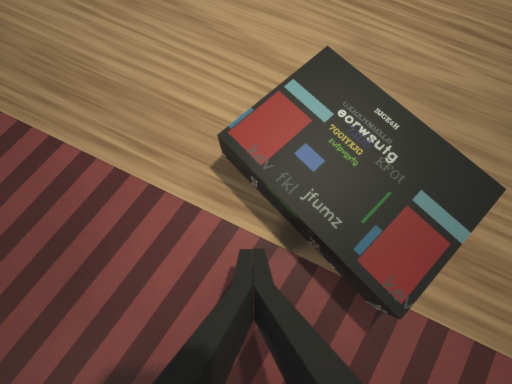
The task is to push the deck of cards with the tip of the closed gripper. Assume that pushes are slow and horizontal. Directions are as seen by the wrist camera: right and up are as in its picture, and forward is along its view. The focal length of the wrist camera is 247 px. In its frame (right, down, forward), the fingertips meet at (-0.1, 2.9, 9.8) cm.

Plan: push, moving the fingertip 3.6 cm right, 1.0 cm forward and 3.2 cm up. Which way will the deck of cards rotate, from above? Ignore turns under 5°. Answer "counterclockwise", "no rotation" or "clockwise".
no rotation

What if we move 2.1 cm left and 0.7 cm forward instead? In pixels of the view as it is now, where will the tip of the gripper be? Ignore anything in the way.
(202, 260)
